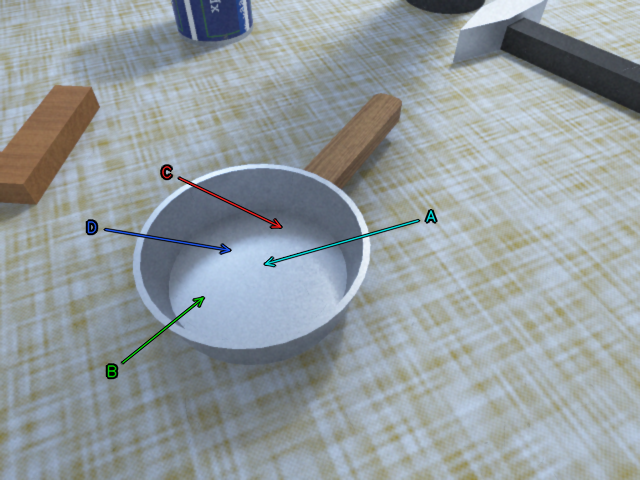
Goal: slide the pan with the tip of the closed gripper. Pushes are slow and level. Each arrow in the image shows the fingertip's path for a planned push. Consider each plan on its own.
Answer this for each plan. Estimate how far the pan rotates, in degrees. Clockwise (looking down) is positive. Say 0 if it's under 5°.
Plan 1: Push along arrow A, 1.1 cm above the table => 9
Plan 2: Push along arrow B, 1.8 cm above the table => 0
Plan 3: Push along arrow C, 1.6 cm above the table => 13
